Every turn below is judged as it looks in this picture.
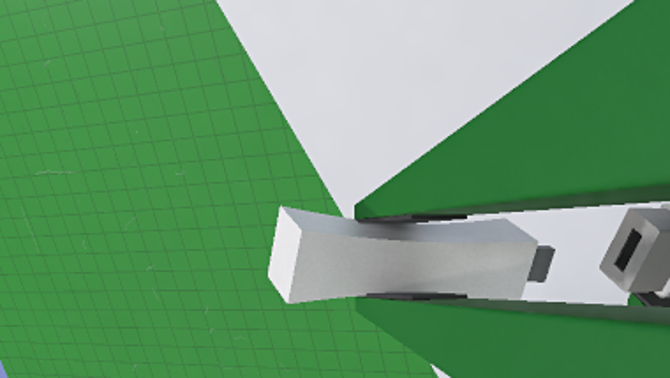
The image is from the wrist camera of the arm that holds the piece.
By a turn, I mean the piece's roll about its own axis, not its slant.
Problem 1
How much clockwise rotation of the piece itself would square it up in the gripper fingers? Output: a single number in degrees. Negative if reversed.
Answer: -24
